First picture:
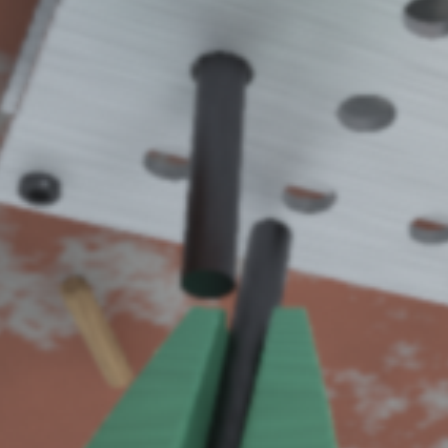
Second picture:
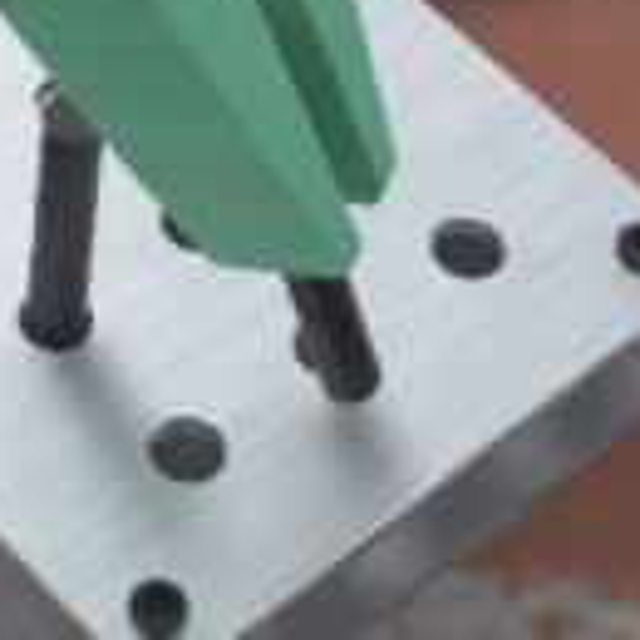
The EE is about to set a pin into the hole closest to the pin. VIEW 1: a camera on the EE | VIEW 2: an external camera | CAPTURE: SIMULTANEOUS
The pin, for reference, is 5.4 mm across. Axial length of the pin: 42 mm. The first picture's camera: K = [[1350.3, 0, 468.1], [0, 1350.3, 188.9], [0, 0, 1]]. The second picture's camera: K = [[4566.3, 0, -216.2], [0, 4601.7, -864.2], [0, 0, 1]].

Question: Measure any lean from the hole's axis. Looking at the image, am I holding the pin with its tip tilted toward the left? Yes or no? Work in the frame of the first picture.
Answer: No
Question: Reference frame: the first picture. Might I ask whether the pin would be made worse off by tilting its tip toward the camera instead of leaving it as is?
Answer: No
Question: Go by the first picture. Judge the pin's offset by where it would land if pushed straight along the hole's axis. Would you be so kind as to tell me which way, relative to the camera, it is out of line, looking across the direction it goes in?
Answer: Away from the camera
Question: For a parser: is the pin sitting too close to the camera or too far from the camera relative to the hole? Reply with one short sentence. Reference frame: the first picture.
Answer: It is too far from the camera.
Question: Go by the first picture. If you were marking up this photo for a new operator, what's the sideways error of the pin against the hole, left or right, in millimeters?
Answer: Left, 4 mm
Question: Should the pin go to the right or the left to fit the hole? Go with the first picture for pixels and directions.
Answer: It should go to the right.
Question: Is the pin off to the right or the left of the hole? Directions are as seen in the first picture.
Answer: It's off to the left.
